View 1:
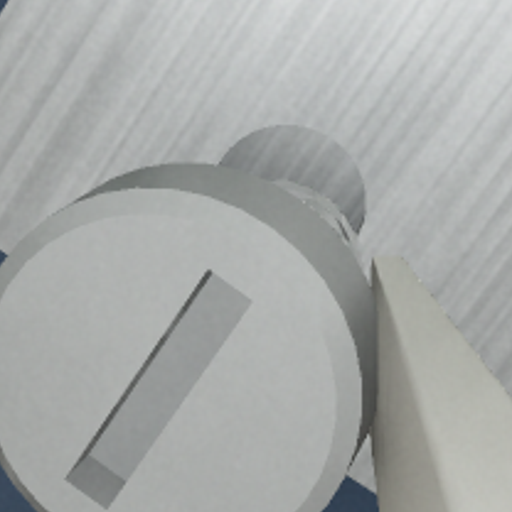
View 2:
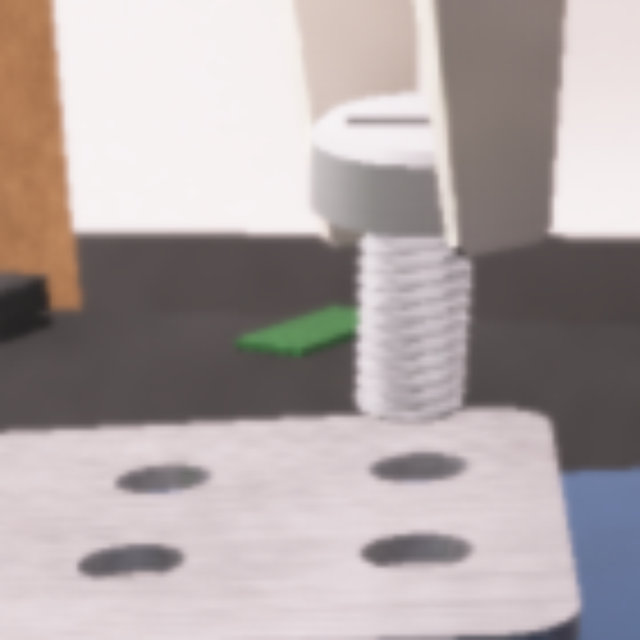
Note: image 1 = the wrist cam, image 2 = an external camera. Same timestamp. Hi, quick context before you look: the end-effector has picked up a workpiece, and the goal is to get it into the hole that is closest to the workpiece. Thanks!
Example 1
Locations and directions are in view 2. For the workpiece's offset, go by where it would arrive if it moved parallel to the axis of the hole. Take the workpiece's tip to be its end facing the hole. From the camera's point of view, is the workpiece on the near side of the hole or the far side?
The far side.
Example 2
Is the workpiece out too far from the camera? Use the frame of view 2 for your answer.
Yes
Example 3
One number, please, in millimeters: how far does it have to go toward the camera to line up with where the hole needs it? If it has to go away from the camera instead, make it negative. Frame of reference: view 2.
+1.2 mm
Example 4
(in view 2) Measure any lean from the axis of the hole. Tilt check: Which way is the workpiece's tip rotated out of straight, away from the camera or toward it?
The tip is rotated 8° away from the camera.
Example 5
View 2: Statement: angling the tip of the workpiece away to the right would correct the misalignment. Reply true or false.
true
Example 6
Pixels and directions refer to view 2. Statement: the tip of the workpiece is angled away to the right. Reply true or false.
false
